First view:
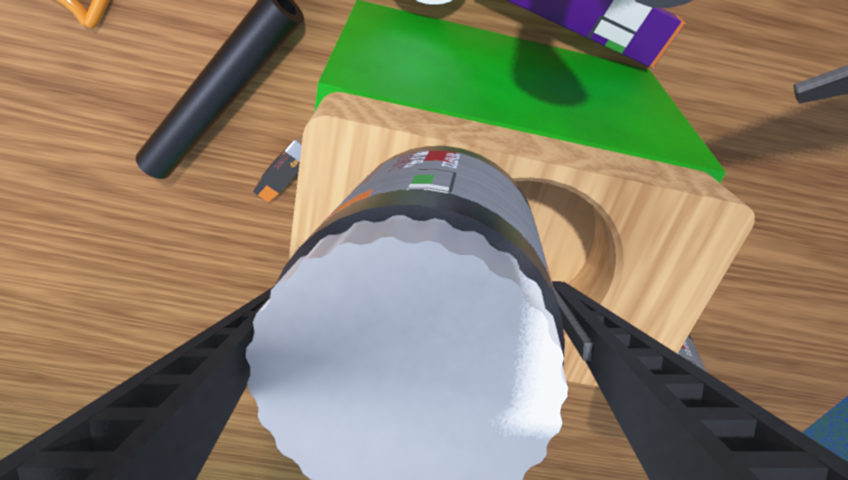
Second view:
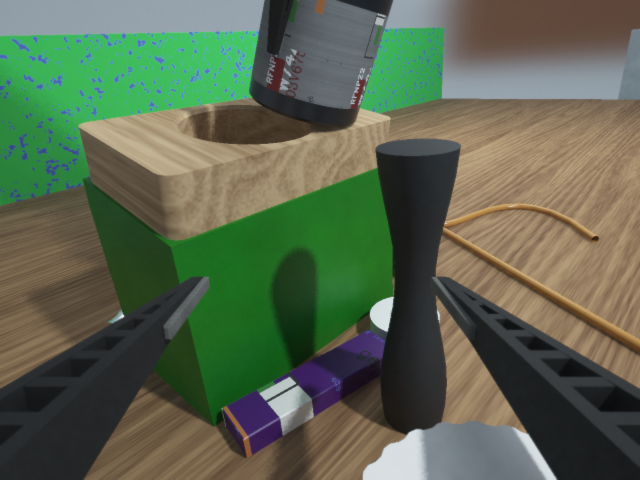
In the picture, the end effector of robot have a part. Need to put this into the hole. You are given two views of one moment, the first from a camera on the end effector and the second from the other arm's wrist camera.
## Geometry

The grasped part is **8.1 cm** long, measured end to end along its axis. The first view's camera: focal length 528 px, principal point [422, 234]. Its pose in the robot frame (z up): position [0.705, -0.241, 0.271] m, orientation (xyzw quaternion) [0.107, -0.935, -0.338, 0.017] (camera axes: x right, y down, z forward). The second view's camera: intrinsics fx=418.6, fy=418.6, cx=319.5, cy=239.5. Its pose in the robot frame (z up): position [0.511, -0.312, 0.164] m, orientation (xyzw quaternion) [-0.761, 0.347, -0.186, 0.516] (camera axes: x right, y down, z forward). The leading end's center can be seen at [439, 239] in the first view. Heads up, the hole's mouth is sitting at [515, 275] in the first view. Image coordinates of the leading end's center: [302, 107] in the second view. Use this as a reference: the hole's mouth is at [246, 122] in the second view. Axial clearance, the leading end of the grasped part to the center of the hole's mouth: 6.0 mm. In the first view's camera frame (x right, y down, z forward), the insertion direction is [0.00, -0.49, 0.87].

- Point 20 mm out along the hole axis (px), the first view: [525, 310]
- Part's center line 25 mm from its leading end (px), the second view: [313, 61]
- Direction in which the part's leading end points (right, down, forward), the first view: [0.11, -0.33, 0.94]
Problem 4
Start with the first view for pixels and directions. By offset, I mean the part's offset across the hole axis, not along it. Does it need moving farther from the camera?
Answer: Yes.
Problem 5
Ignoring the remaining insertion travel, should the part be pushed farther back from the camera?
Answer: Yes.
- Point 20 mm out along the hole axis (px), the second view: [245, 83]
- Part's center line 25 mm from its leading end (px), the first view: [431, 268]
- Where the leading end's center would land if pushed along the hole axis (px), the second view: [302, 118]
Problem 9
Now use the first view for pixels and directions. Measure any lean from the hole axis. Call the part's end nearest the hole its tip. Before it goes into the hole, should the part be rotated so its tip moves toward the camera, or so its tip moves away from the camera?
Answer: It should be rotated so its tip moves toward the camera.
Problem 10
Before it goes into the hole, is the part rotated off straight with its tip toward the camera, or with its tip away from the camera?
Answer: It's rotated with its tip away from the camera.
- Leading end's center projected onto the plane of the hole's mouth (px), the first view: [438, 230]
